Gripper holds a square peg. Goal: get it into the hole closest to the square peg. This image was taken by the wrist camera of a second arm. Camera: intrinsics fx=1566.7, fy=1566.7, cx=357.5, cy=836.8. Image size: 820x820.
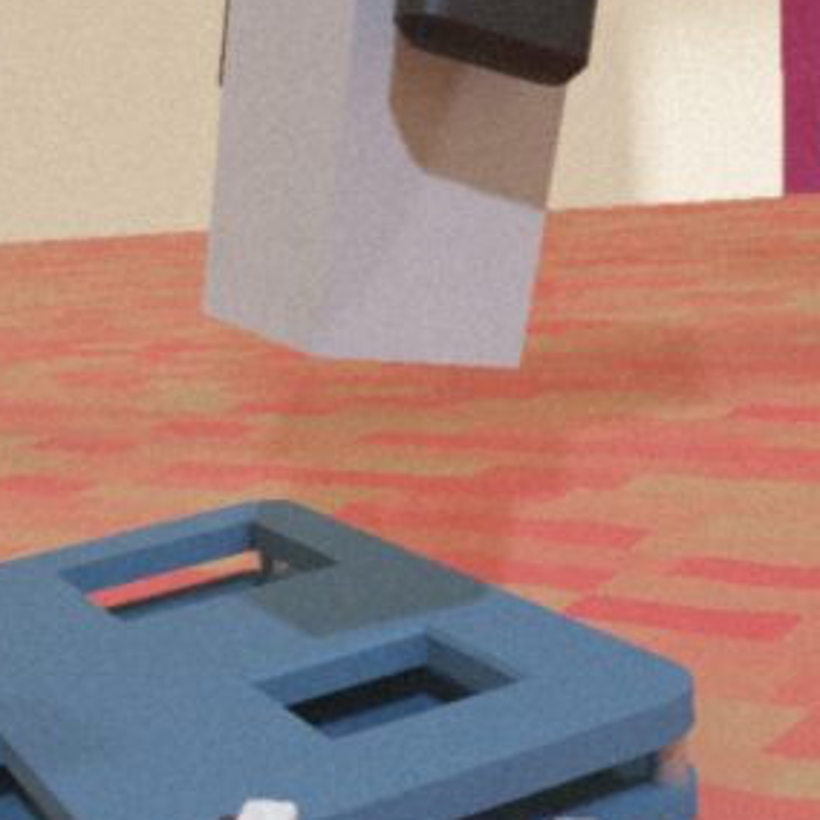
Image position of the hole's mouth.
(382, 677)
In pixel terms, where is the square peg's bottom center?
(357, 339)
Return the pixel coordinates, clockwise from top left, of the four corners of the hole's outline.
(248, 677), (423, 626), (525, 676), (335, 736)
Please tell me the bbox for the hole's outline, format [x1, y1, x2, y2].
[248, 626, 525, 736]
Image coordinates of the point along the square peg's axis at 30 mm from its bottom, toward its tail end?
(394, 58)
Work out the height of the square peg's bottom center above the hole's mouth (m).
0.0449 m
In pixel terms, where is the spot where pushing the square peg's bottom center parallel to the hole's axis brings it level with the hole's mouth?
(402, 693)
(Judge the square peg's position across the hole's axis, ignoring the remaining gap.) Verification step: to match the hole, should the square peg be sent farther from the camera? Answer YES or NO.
YES
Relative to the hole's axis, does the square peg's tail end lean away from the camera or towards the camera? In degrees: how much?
Away, 2°
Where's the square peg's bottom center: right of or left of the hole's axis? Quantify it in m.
Right, 0.0023 m
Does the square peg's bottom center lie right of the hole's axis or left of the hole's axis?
Right
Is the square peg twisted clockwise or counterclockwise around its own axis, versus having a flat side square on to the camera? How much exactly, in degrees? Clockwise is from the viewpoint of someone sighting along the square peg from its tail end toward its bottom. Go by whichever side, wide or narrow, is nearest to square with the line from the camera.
Counterclockwise, 32°
